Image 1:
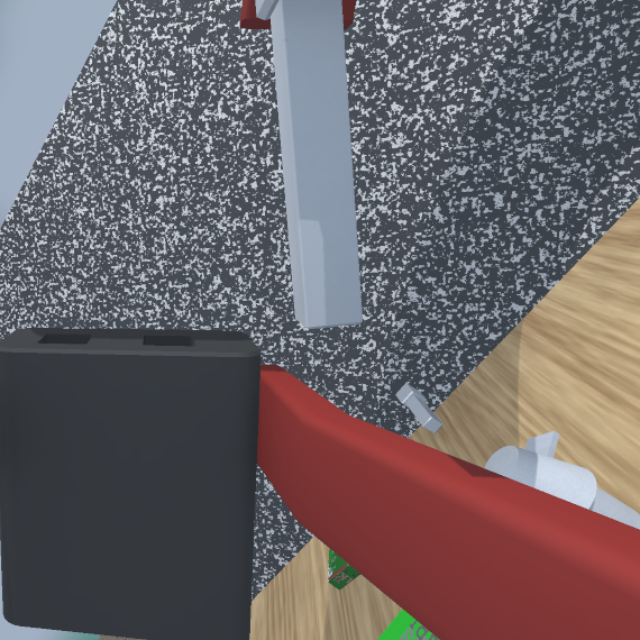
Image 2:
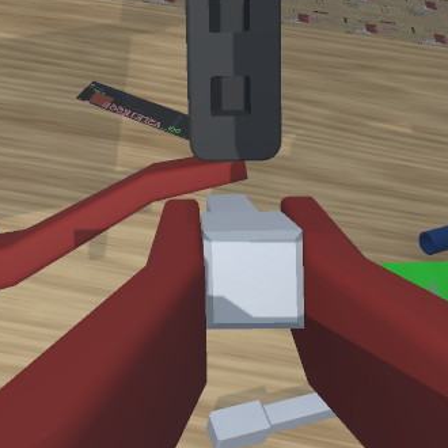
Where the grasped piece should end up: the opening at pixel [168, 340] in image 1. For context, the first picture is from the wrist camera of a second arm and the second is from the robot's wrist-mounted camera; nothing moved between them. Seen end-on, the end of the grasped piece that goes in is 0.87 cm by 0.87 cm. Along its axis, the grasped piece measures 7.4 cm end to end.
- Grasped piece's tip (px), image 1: (327, 322)
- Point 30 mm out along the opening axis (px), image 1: (171, 170)
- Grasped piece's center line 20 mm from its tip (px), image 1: (318, 203)
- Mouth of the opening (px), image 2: (230, 96)
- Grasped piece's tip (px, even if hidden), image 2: (225, 213)
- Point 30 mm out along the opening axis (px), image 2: (241, 107)
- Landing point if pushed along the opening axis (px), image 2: (224, 209)
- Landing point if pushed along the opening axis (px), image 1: (326, 345)

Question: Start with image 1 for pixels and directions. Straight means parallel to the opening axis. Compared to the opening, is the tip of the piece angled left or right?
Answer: Right.

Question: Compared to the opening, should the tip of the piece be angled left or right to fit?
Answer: Left.

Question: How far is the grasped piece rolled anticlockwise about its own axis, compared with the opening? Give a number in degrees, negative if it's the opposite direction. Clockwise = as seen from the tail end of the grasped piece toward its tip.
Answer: 0

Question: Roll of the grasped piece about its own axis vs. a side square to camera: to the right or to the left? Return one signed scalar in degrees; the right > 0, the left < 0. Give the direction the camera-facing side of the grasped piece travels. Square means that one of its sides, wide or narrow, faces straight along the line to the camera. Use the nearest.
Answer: 14
